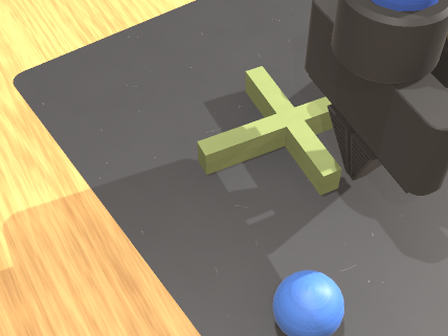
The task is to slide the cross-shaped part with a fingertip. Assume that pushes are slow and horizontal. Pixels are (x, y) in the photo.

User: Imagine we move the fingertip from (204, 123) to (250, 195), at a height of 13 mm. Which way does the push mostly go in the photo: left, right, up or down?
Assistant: down

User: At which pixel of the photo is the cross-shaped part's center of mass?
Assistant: (289, 126)

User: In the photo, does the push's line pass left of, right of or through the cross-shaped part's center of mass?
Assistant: Left of it

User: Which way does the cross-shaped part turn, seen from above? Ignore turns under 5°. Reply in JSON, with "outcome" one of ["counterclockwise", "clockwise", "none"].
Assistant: {"outcome": "counterclockwise"}
